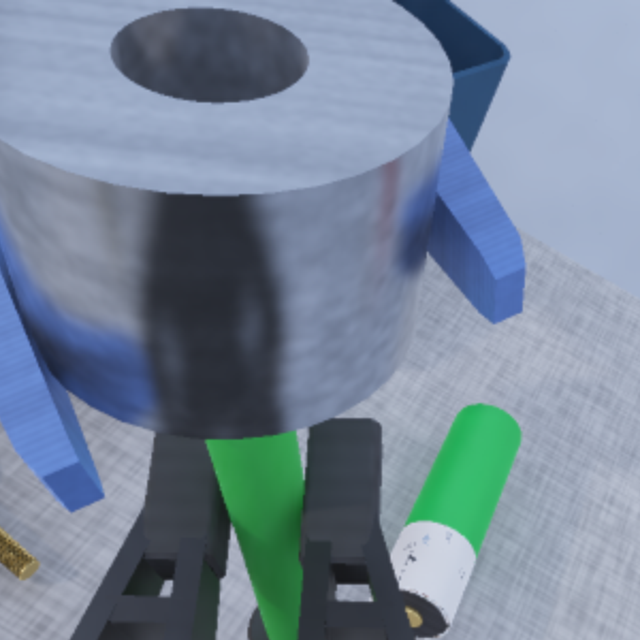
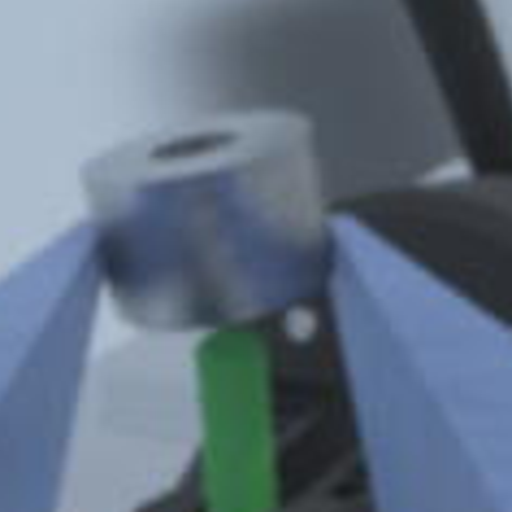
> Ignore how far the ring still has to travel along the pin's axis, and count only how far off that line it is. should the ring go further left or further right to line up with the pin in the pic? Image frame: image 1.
further left
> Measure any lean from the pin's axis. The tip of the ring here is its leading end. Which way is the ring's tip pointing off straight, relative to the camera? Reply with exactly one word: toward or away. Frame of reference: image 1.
toward
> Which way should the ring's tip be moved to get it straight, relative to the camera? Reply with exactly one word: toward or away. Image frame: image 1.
away
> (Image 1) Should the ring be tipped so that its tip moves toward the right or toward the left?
Its tip should move toward the right.
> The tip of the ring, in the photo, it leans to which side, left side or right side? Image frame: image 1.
left
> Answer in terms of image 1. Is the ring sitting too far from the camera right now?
No
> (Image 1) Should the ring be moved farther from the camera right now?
Yes
